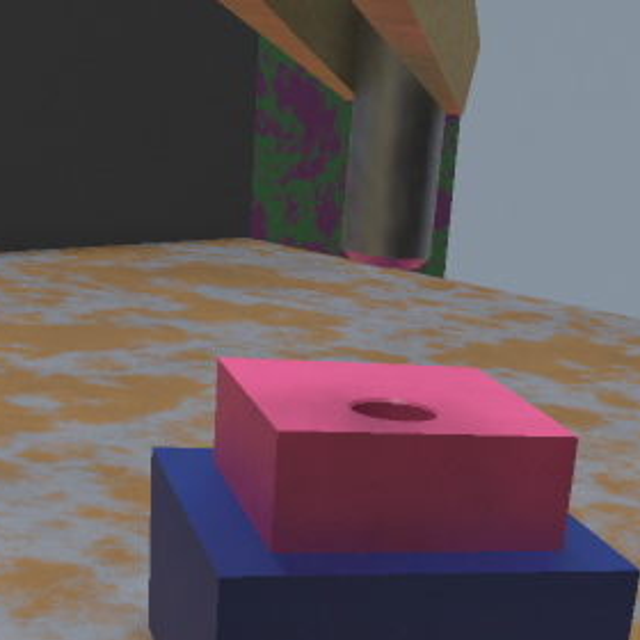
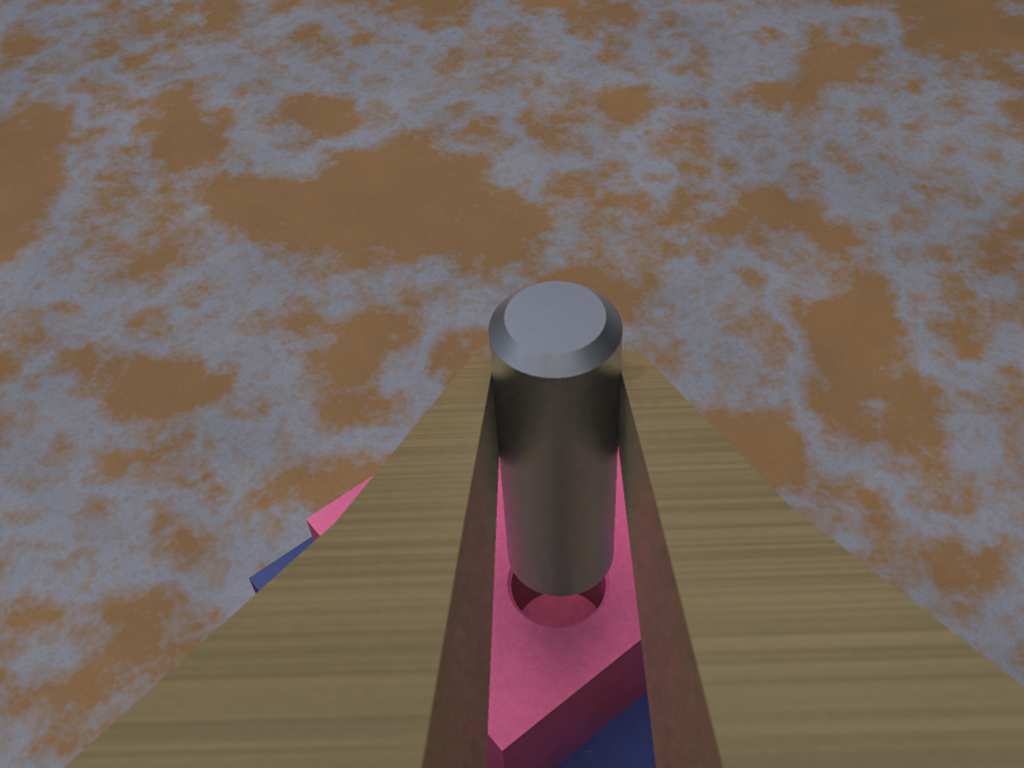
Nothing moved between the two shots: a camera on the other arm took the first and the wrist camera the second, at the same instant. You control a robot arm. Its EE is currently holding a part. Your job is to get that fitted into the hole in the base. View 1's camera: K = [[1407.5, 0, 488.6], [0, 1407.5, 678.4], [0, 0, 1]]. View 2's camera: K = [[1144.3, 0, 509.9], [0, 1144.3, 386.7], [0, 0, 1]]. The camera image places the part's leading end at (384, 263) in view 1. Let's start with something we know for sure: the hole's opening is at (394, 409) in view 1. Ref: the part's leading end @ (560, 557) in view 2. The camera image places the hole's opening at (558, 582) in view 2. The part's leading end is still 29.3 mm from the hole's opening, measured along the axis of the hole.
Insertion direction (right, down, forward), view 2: [0.06, 0.65, 0.76]
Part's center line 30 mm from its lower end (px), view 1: (401, 84)

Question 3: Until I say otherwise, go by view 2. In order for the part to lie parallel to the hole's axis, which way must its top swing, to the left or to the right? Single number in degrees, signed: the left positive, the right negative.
+1

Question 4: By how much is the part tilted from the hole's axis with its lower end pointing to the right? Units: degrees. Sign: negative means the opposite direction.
-1
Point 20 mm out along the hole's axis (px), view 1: (403, 306)
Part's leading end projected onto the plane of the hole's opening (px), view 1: (371, 422)
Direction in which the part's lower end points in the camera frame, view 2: [0.05, 0.66, 0.75]

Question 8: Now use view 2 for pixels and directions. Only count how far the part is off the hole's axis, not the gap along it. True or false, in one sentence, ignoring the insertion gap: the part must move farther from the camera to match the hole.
True, it must move farther from the camera.

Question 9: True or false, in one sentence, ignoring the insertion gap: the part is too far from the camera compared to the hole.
False, it is not too far from the camera.
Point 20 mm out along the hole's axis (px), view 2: (555, 519)

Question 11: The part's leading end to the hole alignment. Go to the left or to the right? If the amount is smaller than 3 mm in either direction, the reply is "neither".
neither
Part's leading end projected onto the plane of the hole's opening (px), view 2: (564, 648)

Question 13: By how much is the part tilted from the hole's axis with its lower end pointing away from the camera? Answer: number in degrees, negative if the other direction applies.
-1
